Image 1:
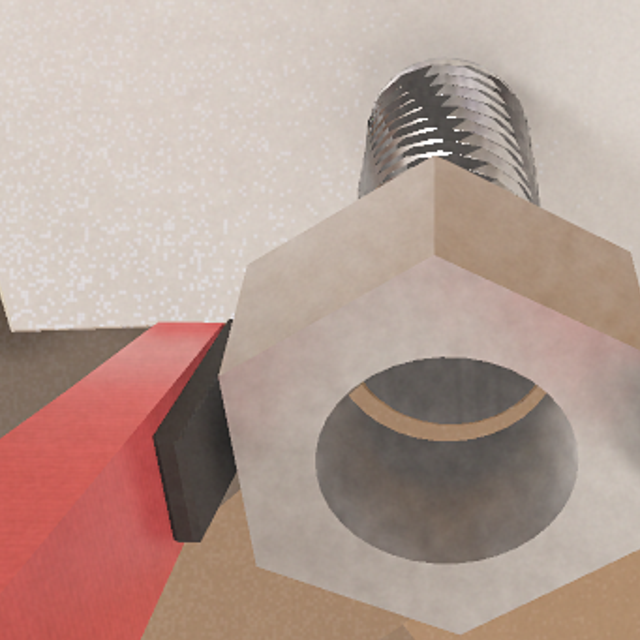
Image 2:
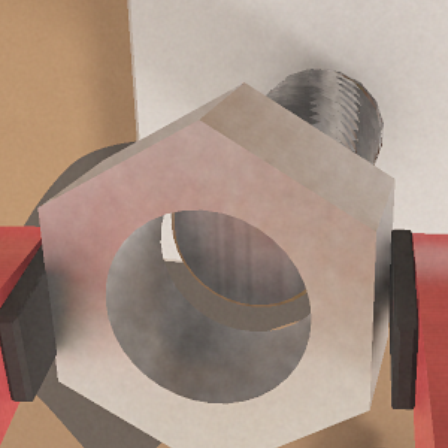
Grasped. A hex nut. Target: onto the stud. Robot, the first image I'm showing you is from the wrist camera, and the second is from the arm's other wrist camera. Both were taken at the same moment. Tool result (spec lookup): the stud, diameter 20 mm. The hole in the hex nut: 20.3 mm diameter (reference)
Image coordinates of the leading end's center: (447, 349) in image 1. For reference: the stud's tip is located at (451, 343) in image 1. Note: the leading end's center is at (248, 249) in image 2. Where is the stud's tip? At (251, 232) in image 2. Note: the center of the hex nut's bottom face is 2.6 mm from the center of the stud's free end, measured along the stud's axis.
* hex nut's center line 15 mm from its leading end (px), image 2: (212, 302)
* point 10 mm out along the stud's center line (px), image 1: (452, 406)
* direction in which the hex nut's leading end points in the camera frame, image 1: [-0.10, -0.60, 0.79]

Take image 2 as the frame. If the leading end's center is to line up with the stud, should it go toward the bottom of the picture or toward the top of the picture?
up
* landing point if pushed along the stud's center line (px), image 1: (447, 333)
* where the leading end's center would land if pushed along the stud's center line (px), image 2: (254, 241)
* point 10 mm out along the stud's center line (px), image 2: (229, 264)
